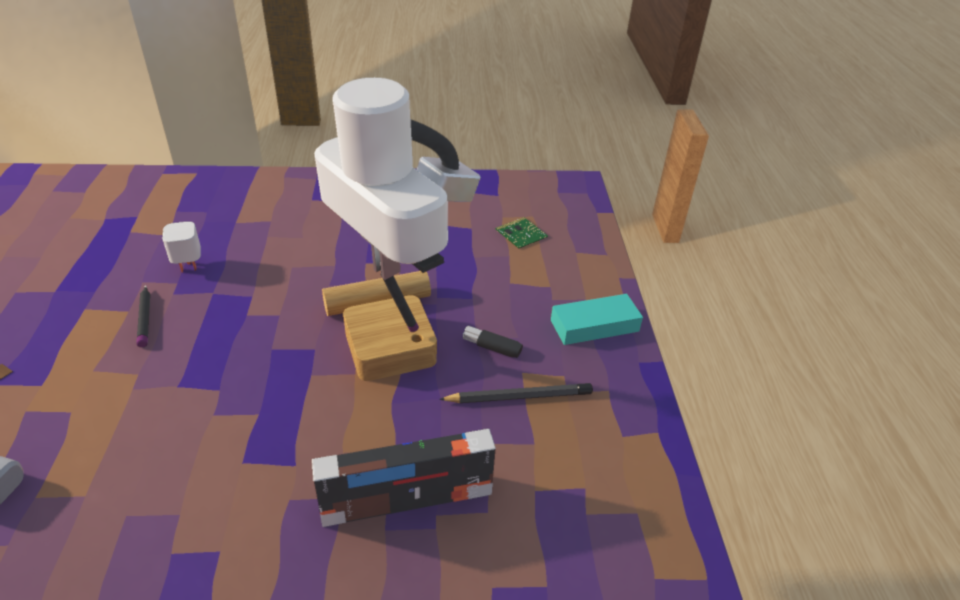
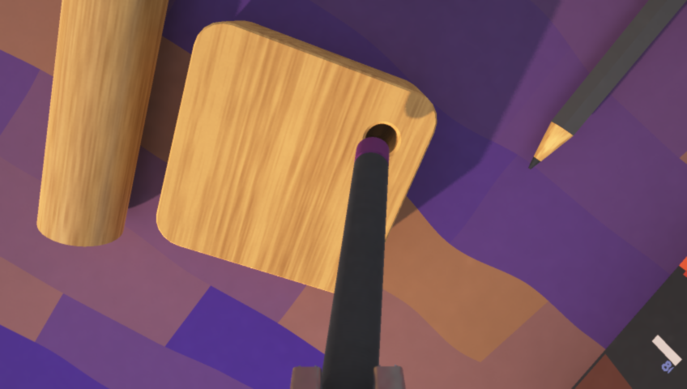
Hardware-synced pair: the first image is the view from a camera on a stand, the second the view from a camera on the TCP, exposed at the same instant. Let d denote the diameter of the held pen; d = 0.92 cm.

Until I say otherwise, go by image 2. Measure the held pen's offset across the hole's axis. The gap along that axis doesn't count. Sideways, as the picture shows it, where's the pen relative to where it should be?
Too far left
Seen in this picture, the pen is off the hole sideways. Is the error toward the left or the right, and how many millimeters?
Toward the left, 3.1 mm
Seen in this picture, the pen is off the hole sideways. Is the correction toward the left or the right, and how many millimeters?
Toward the right, 3.1 mm
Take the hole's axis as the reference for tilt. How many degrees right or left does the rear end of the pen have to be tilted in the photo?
10° right.
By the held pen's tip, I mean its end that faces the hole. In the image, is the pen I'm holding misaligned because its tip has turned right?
Yes
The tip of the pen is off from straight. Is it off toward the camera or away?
toward
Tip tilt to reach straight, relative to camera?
15° away from the camera.
